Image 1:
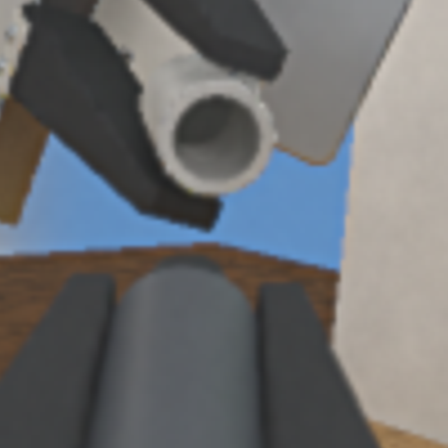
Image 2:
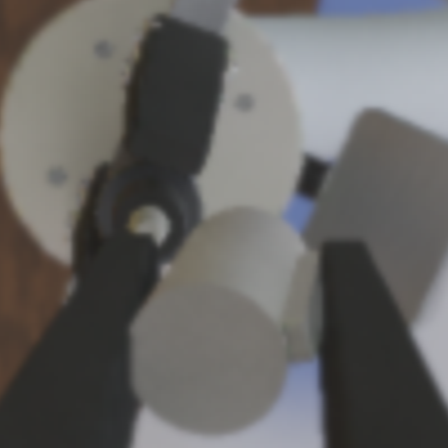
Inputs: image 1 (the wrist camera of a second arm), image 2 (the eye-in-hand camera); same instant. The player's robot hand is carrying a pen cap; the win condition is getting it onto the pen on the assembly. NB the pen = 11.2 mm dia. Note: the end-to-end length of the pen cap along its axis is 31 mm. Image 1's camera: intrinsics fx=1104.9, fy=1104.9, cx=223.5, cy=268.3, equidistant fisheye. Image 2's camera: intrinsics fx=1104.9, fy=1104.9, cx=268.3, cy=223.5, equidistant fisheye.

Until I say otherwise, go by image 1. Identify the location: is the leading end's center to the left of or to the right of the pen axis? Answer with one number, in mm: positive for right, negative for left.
3
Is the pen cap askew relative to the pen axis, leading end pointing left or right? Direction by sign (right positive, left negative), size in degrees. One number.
8
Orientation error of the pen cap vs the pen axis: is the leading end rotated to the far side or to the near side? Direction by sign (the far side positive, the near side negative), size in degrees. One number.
-9
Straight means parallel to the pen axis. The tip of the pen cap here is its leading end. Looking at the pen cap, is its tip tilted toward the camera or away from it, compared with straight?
toward
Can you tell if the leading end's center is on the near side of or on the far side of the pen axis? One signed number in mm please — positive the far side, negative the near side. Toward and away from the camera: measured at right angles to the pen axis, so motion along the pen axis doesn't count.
-12
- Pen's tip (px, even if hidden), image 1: (189, 266)
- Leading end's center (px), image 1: (217, 138)
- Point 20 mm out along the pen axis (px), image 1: (194, 205)
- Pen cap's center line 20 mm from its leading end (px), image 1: (198, 114)
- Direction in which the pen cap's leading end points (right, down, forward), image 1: [0.14, 0.30, -0.94]
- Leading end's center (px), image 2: (245, 268)
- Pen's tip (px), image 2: (147, 234)
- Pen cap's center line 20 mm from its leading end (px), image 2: (222, 322)
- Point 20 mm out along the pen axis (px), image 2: (145, 264)
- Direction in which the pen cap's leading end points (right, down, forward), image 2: [0.10, -0.25, 0.96]
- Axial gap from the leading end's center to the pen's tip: 15 mm
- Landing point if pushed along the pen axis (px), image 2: (237, 245)
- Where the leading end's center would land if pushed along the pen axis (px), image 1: (215, 178)
